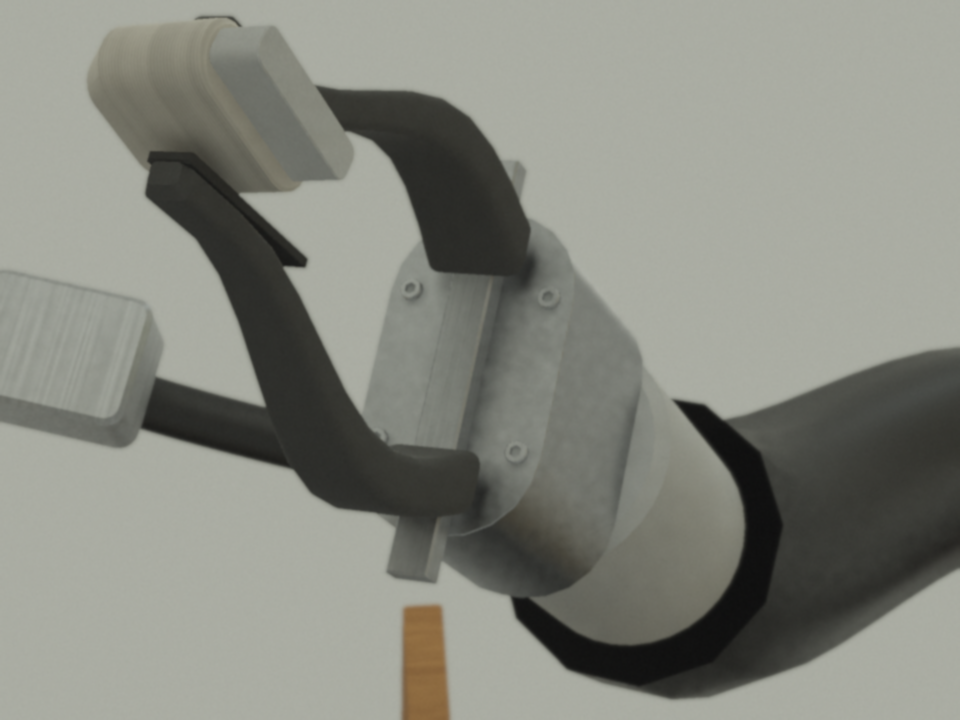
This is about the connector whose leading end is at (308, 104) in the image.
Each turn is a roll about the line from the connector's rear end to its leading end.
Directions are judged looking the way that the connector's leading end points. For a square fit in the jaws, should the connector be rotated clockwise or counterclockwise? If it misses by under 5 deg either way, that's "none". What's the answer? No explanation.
clockwise

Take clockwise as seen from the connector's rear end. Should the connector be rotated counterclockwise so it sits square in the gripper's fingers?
no

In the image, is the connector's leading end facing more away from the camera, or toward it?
toward

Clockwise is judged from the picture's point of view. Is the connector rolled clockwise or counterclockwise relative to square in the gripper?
clockwise

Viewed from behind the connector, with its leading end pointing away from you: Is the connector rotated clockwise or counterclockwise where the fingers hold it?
counterclockwise
